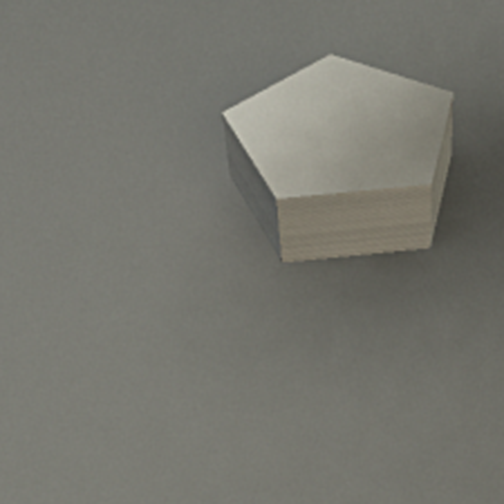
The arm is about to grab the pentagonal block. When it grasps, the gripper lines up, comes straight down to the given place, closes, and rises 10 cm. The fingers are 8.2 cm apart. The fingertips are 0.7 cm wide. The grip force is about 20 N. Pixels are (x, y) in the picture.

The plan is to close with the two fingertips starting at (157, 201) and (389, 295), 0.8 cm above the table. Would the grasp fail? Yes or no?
Yes
